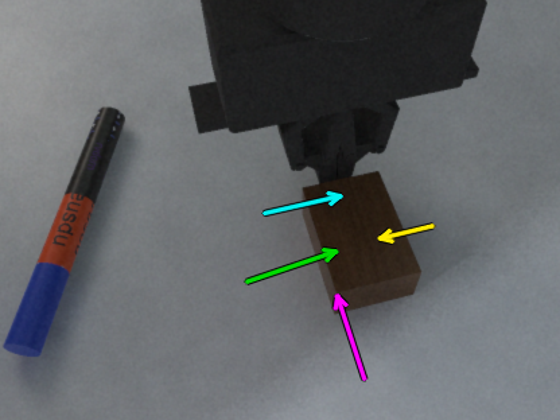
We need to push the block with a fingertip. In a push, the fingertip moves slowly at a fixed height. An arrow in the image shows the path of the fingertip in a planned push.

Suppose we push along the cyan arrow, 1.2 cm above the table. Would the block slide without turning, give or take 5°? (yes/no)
no
